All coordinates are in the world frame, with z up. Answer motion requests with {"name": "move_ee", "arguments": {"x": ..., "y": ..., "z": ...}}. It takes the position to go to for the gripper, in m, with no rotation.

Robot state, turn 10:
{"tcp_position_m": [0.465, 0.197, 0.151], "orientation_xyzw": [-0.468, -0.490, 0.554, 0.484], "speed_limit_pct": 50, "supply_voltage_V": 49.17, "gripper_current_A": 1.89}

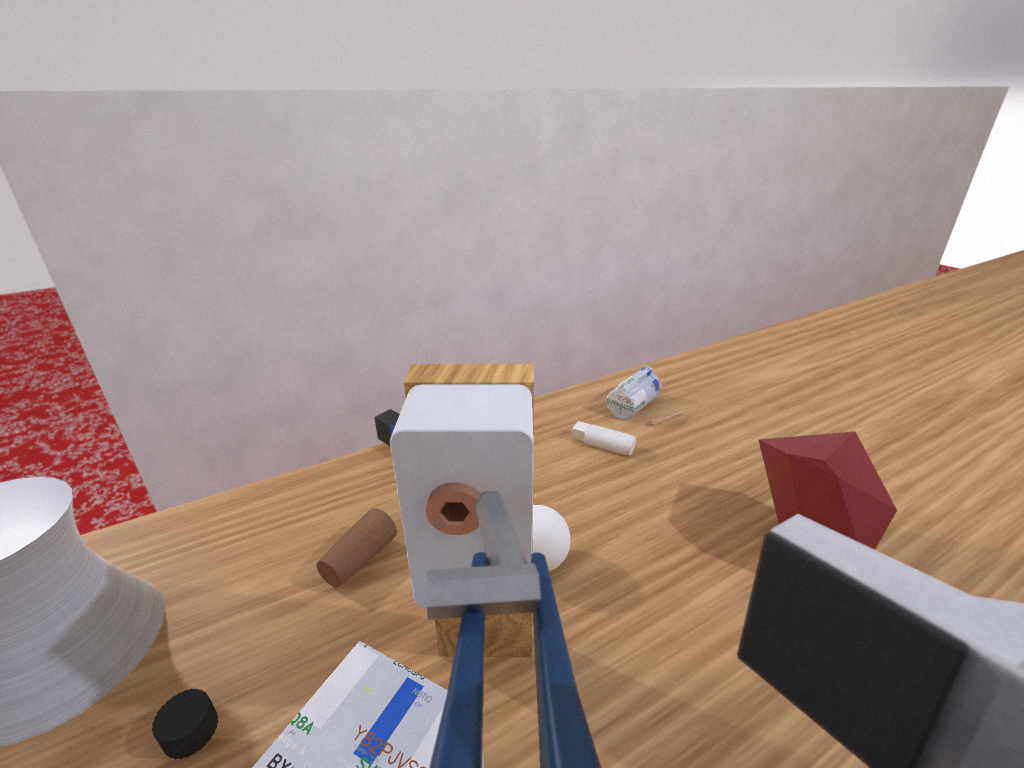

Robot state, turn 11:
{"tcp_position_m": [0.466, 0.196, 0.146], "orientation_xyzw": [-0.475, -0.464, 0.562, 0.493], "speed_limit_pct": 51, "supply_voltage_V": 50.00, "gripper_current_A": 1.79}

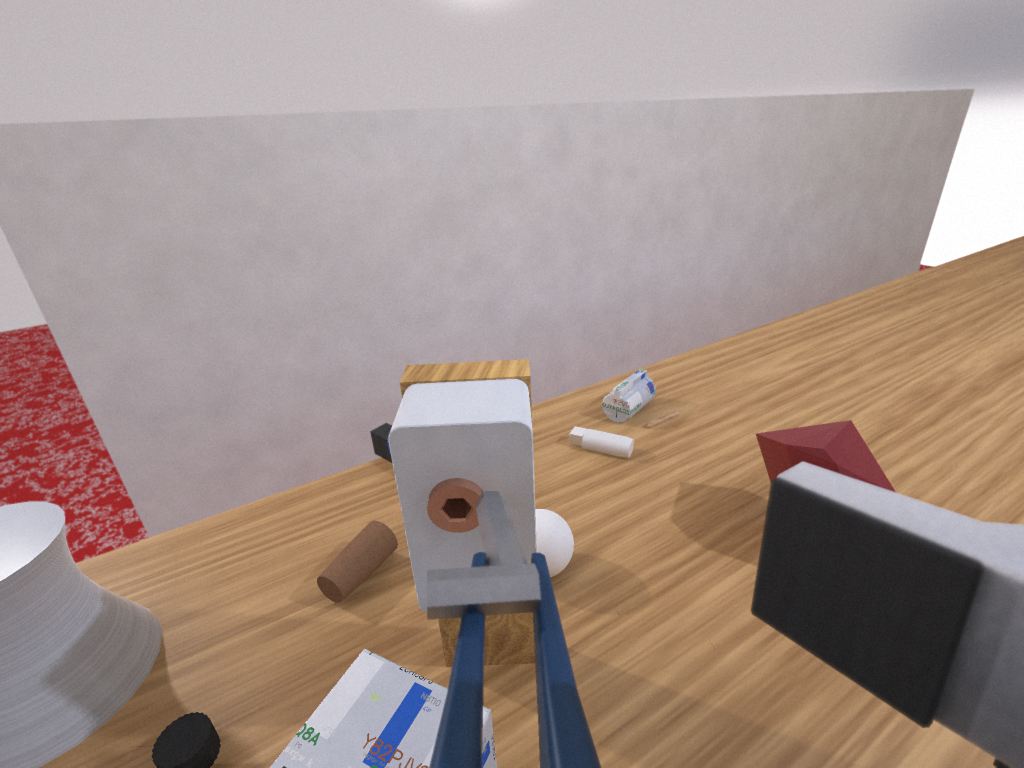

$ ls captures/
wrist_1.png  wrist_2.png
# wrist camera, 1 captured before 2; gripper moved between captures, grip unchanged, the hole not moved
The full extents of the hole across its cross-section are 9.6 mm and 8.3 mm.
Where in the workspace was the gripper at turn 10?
[0.465, 0.197, 0.151]
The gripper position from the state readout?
[0.466, 0.196, 0.146]
